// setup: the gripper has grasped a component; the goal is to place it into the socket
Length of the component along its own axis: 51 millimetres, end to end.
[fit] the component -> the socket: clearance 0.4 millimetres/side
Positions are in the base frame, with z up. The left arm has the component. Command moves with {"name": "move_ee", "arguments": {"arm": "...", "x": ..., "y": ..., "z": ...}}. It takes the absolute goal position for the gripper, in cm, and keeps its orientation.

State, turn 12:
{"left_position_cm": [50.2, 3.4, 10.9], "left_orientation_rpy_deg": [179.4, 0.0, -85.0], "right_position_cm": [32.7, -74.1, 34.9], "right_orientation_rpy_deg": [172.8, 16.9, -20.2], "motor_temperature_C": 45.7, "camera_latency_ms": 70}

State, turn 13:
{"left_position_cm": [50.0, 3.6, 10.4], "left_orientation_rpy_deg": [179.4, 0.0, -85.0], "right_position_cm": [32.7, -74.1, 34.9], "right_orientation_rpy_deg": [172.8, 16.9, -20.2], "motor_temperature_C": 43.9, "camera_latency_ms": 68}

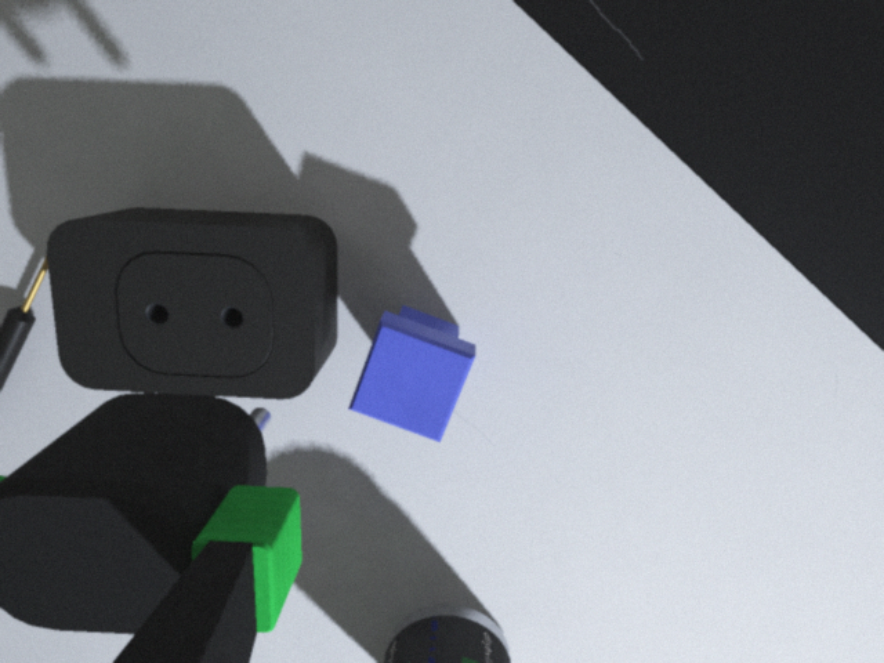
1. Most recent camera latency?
68 ms

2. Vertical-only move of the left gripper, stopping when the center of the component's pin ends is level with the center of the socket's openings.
{"name": "move_ee", "arguments": {"arm": "left", "x": 50.0, "y": 3.6, "z": 6.9}}
